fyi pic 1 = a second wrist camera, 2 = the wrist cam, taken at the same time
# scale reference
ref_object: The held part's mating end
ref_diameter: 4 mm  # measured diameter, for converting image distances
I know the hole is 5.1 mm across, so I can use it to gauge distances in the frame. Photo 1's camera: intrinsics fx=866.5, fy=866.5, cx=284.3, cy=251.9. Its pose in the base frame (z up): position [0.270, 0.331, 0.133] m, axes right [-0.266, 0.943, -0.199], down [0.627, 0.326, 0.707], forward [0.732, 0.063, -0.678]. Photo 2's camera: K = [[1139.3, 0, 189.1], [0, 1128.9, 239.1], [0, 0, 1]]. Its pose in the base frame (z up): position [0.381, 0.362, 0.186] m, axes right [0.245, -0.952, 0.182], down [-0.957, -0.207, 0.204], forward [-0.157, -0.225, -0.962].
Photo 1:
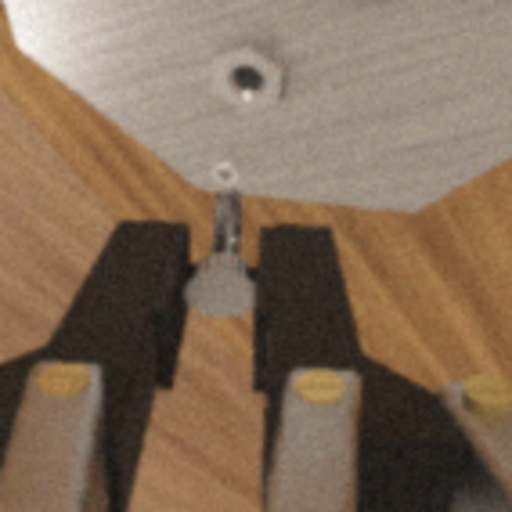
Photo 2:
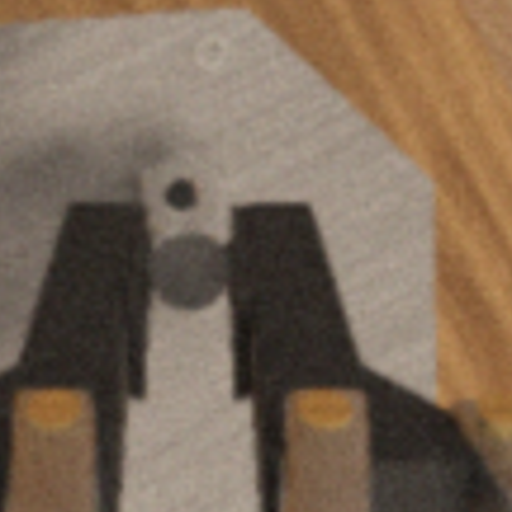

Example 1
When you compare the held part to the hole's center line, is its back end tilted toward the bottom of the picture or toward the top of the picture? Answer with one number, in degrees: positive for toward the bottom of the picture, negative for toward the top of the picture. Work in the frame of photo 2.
1
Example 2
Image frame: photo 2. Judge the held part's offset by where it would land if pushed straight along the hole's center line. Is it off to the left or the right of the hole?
left
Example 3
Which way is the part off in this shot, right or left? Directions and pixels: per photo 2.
It's off to the left.
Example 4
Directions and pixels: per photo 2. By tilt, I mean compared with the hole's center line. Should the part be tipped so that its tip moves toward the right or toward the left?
Its tip should move toward the left.
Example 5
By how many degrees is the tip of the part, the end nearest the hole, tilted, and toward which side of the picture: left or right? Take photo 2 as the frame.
11° to the right
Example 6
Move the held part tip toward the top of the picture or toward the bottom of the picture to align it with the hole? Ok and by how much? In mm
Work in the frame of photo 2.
Up, 0.3 mm
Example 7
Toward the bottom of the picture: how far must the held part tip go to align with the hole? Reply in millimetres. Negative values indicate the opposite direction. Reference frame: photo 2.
-0.3
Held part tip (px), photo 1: (230, 197)
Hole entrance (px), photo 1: (247, 81)
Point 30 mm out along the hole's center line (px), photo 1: (199, 201)
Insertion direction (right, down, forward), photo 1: [0.20, -0.71, 0.68]
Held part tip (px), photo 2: (189, 235)
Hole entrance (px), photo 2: (182, 196)
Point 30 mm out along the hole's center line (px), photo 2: (223, 235)
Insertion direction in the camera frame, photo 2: [-0.18, -0.20, 0.96]
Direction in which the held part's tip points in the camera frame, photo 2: [0.00, -0.22, 0.98]
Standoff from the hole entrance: 28.4 mm
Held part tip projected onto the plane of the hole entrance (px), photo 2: (155, 198)
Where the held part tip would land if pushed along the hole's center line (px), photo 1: (271, 83)
